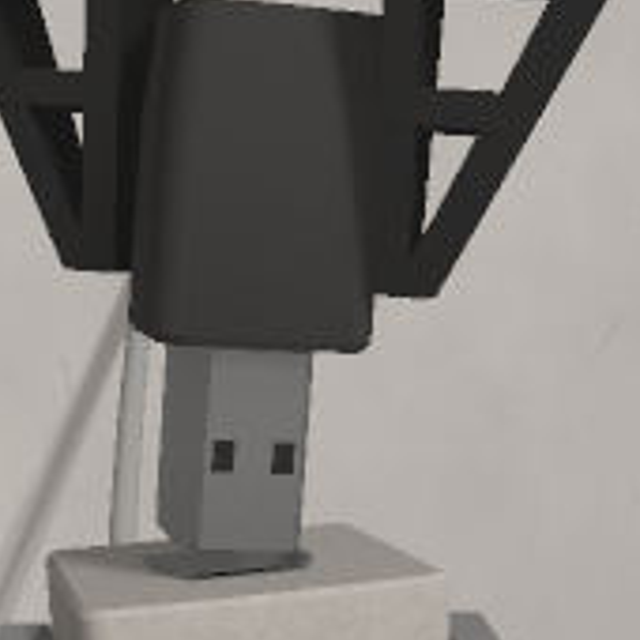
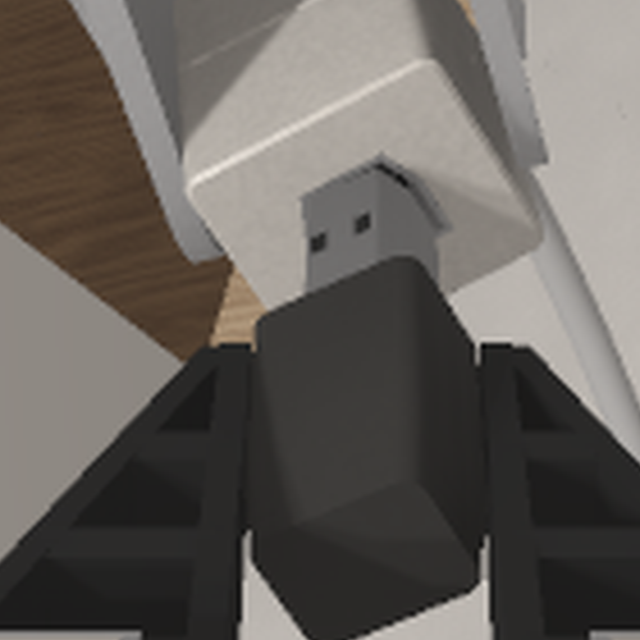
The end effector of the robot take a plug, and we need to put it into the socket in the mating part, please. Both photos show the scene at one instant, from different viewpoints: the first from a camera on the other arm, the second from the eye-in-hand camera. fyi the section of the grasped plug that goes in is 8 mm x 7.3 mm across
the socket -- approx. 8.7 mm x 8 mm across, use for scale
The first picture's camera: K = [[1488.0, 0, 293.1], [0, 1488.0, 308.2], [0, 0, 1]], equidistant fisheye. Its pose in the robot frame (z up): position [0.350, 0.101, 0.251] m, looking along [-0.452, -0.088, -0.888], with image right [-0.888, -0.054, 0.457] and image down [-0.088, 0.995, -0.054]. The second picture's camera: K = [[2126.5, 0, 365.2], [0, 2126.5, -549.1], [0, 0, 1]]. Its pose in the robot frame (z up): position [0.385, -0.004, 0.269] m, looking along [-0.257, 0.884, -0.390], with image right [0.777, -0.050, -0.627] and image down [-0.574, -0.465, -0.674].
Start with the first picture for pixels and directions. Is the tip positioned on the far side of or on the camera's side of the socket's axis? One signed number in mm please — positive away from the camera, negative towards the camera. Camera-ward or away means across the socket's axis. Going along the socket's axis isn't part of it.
-1.6
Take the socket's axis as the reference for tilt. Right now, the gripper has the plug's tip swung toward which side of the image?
Left
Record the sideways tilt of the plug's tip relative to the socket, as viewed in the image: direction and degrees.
Left, 7°
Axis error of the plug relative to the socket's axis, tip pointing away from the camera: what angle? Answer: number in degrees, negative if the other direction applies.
3
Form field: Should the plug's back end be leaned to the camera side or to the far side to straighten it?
The back end should be leaned 3° to the far side.
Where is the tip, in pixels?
[231, 540]
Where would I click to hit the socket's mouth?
[231, 562]
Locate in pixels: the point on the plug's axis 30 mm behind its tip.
[267, 34]
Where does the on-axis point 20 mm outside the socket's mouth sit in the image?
[212, 233]
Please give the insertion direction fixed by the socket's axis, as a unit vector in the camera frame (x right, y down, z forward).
[0.06, 1.00, 0.02]
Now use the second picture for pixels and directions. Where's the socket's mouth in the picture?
[369, 217]
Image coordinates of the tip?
[365, 216]
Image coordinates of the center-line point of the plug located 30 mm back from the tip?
[365, 549]
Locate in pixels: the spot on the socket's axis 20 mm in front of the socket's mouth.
[410, 422]
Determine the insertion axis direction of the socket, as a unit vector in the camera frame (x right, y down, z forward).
[-0.13, -0.34, 0.93]
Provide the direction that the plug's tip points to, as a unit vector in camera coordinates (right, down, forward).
[0.00, -0.33, 0.94]
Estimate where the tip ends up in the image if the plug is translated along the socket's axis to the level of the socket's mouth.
[362, 201]
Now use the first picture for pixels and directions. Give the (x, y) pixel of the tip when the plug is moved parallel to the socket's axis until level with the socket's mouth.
[233, 567]
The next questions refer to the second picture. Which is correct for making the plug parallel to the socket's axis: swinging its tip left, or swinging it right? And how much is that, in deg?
Left, 7°
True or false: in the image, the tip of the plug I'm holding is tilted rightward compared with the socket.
True
